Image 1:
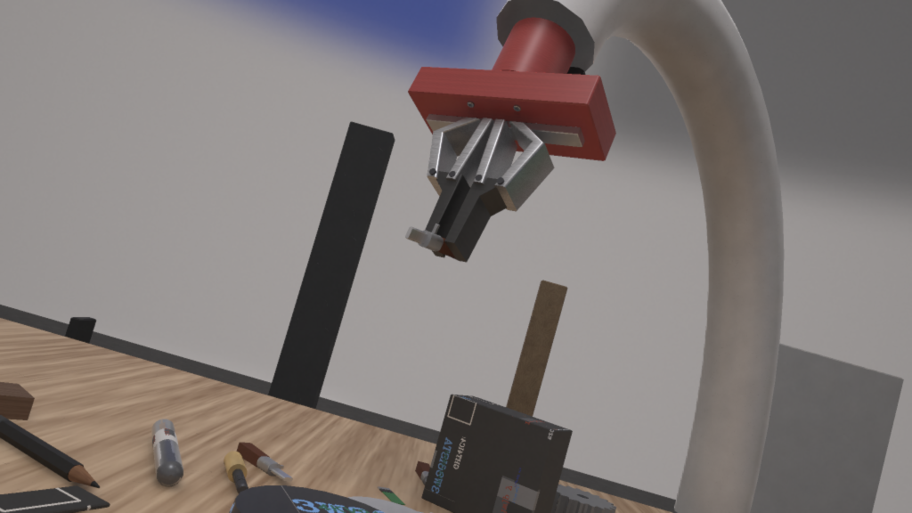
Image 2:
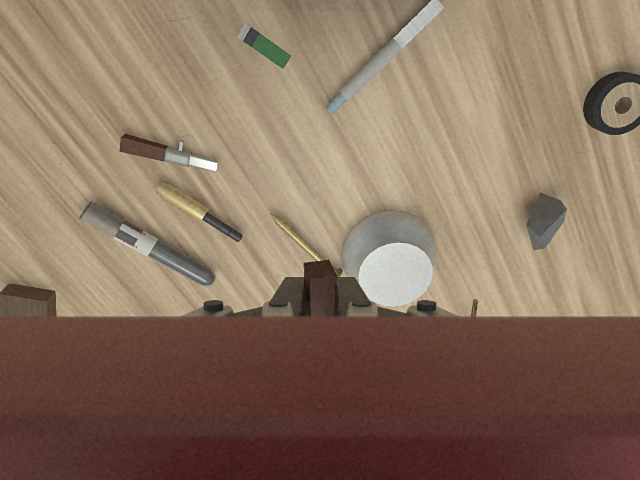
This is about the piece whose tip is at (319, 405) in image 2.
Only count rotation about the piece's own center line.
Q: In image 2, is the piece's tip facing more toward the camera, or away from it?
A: Away

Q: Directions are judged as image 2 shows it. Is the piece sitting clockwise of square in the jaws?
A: No

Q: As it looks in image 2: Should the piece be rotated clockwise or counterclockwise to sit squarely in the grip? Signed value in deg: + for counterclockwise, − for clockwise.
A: -13.2

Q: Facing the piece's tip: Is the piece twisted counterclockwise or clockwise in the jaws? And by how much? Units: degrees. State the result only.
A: 13.2 deg clockwise
